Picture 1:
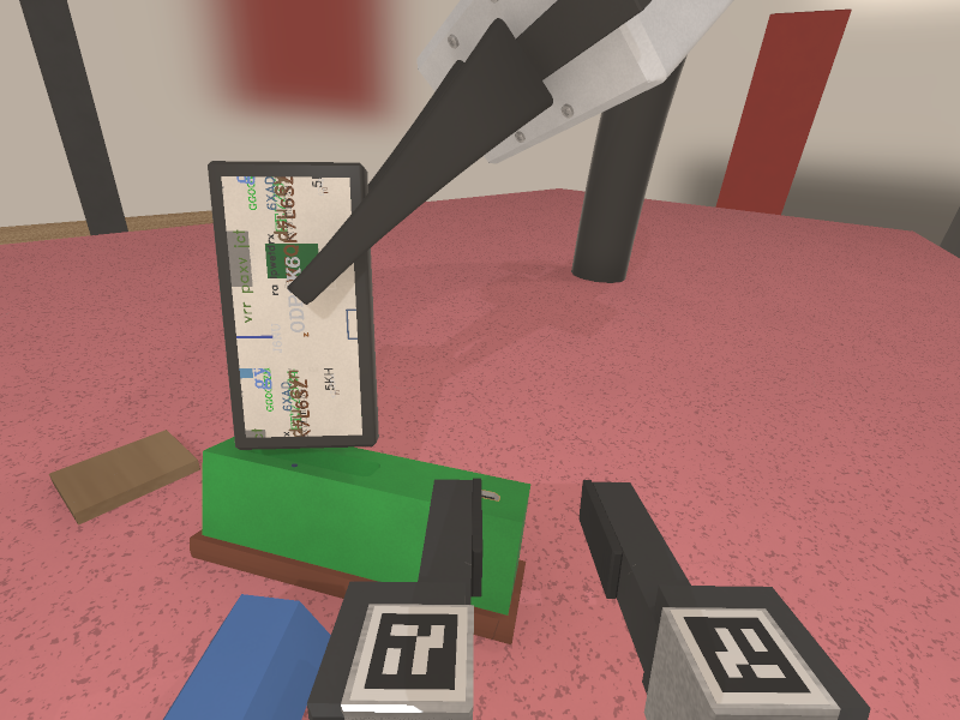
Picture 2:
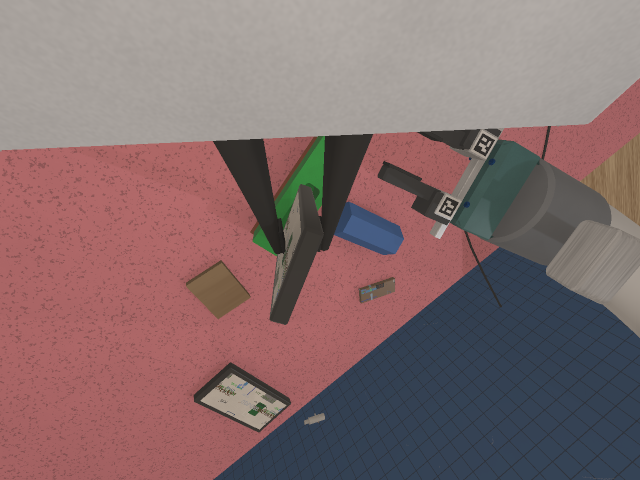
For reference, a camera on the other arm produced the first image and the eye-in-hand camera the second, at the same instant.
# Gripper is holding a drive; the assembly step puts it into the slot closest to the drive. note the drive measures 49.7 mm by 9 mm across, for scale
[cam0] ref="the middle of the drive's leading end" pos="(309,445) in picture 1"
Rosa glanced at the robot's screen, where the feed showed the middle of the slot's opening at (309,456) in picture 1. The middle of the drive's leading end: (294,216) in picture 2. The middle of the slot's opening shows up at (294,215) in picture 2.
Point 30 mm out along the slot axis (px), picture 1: (313,377)
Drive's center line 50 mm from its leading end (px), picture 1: (299,308)
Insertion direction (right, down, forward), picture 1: [-0.12, 0.97, 0.19]
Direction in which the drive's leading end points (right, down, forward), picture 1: [0.00, 0.99, 0.17]
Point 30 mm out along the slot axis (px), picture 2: (298,223)
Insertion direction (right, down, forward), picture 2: [-0.16, -0.26, 0.95]
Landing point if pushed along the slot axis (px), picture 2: (294,215)
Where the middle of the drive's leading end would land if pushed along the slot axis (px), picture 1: (308,456)
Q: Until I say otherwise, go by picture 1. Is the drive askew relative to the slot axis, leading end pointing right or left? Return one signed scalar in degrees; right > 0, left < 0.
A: 6
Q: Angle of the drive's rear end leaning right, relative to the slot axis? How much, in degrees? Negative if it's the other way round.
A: -6
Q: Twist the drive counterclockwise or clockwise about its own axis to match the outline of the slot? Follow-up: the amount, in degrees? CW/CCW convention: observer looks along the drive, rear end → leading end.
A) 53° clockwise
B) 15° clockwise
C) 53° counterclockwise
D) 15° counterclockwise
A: B
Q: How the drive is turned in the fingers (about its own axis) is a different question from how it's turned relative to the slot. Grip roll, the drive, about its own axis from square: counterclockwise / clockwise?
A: Clockwise
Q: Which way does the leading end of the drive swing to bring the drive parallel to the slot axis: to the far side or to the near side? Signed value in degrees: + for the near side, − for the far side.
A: -4
